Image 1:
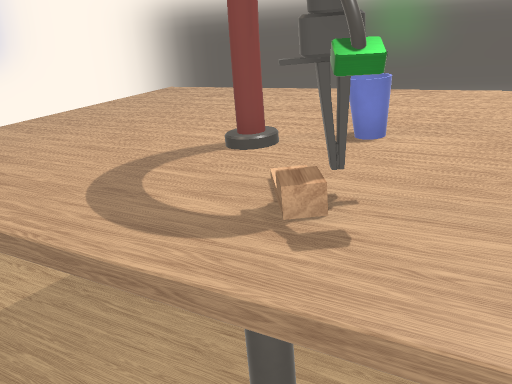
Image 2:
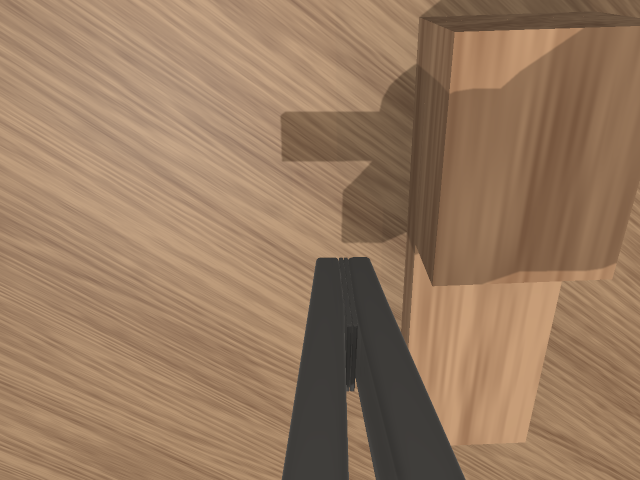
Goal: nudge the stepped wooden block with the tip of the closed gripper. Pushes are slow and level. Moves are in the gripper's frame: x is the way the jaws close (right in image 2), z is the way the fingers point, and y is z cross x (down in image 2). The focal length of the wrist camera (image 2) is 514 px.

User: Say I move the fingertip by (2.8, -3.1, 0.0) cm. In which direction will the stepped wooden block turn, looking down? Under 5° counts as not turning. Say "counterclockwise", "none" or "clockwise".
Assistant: clockwise

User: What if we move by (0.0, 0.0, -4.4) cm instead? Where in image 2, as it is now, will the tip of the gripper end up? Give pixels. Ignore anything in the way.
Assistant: (357, 408)

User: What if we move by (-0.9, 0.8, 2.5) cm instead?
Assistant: (307, 266)

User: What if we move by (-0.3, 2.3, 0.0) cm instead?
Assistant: (331, 353)
